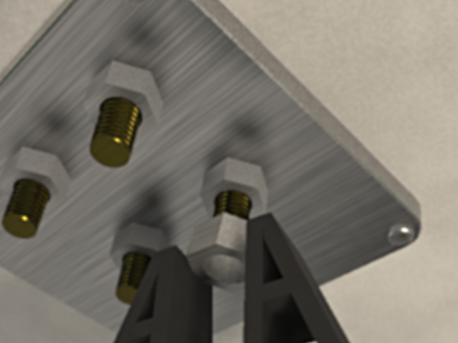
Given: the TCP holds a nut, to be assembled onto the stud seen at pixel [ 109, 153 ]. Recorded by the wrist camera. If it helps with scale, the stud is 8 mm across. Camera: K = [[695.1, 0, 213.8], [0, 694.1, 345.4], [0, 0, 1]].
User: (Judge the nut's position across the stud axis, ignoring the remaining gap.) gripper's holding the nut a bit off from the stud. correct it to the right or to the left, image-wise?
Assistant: to the left
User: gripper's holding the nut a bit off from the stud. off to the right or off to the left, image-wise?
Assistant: to the right
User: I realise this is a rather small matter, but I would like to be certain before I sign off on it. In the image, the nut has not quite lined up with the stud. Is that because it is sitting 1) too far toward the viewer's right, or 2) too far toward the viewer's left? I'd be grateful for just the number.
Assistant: 1
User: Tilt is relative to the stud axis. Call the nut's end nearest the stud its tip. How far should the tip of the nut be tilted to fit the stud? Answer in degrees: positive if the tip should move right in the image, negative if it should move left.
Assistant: -5°
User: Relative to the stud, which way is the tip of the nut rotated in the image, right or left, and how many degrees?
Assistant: Right, 5 degrees
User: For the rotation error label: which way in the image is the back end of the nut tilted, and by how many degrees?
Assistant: Left, 5°
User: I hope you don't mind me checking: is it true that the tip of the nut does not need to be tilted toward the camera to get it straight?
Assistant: Yes
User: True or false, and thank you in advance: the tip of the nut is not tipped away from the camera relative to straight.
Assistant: True
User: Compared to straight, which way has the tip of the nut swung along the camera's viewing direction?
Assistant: Toward the camera
